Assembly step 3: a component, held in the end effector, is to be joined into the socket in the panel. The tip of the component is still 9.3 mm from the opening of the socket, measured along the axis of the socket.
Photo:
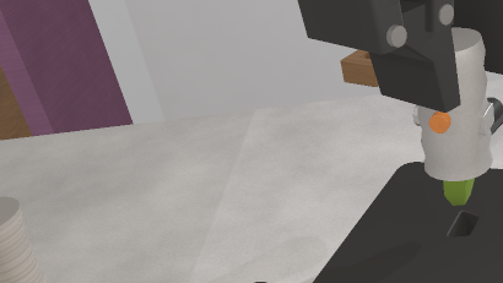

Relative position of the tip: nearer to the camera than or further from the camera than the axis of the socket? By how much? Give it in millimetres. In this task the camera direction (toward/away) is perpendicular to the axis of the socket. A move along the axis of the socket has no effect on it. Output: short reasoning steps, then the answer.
Tip at (462, 198), socket at (464, 224)
Gap along the axis ≈ 9.3 mm
Pushed straight in, it lands at (464, 224)
Its miss has a component of 0.3 px nearer to the camera
Scale that way ≈ 1.88 px/mm
Offset = 0.3 / 1.88 = 0.2 mm
So: 0.2 mm nearer

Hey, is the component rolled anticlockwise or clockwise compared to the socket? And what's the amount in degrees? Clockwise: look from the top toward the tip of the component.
0°

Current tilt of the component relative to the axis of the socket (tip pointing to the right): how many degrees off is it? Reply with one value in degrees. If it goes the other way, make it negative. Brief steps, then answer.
Tip at (462, 198)
20 mm back along its center line: (456, 139)
If it were straight, that would be at (456, 139)
The difference has a component of 0.1 px to the left
At about 3.57 px/mm, that's 0.1 / 3.57 = 0.0 mm
Its top leans asin(0.0 / 20) = 0° that way
So: 0

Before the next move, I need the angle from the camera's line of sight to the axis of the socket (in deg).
55

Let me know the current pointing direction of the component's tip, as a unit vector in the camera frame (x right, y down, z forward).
[0.13, 0.84, 0.53]
